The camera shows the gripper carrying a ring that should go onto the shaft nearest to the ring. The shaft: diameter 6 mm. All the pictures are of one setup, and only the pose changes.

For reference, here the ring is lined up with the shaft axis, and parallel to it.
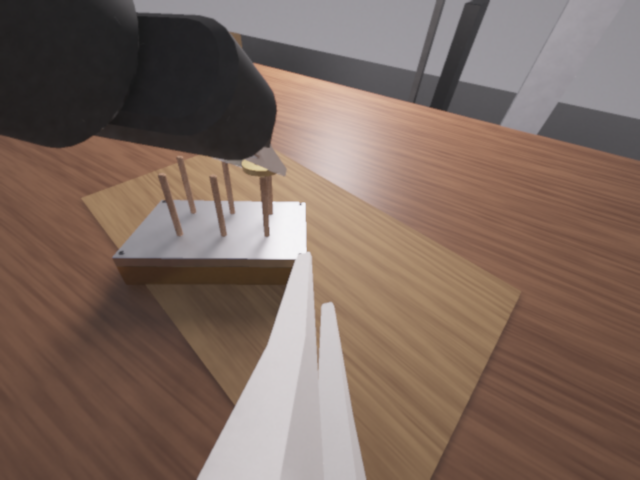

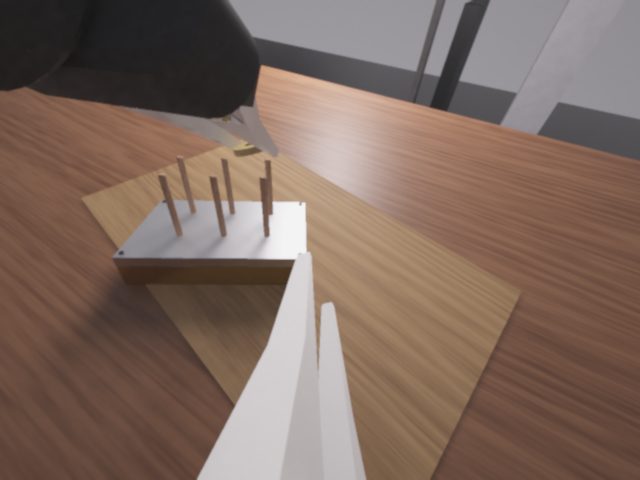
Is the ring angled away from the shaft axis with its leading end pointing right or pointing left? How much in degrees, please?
13° right
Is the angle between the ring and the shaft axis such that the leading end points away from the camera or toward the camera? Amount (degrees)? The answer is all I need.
8° toward
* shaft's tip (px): (262, 176)
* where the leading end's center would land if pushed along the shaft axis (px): (256, 176)

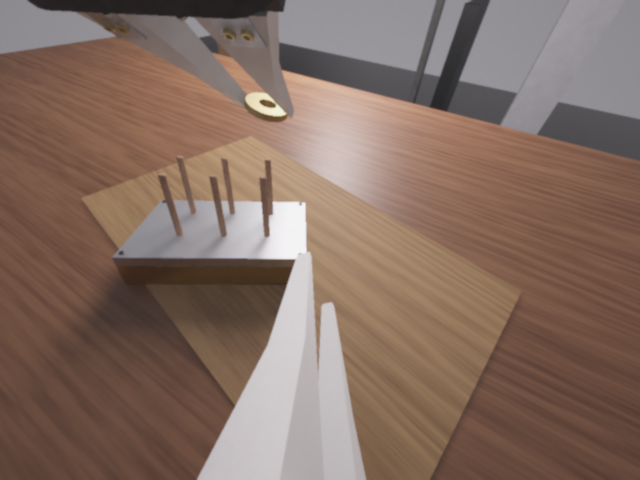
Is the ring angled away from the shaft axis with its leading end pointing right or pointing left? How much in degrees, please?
12° left
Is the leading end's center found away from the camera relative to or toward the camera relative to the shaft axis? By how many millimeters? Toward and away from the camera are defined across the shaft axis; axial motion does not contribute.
3.5 mm away
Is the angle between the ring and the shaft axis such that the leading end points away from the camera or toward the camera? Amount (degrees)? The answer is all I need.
15° away
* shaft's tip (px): (262, 176)
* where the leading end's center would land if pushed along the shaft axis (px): (270, 174)

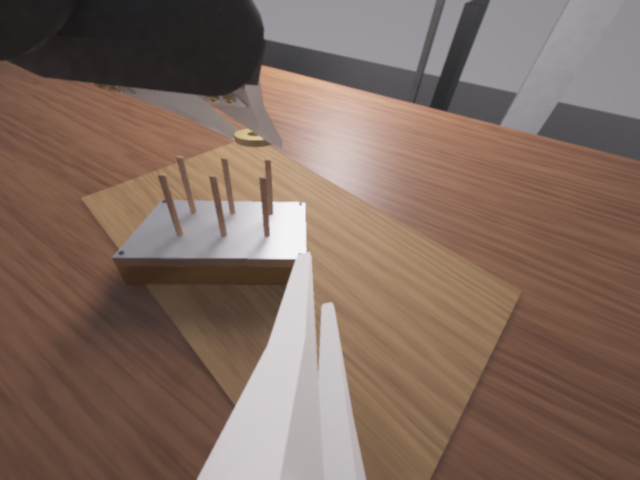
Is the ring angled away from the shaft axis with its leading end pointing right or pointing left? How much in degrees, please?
0°
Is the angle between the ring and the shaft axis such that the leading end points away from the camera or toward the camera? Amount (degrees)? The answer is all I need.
0°
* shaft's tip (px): (262, 176)
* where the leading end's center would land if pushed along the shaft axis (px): (259, 176)
